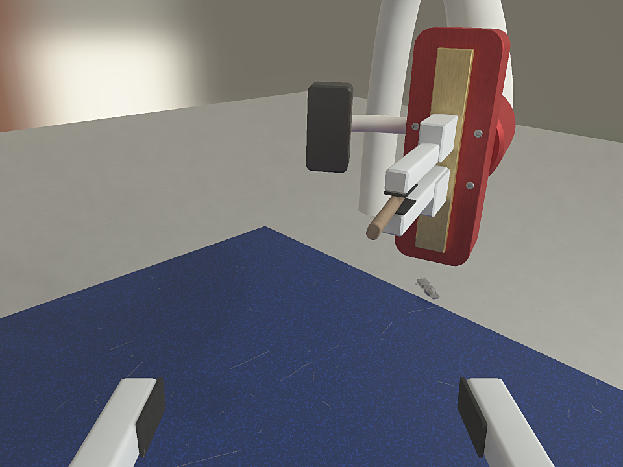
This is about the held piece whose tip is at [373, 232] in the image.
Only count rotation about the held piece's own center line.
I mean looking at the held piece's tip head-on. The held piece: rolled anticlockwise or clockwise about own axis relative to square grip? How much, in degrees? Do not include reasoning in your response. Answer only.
Clockwise, 16 degrees

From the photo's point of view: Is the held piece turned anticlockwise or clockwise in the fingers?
Clockwise

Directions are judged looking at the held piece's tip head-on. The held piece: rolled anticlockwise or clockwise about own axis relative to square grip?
Clockwise
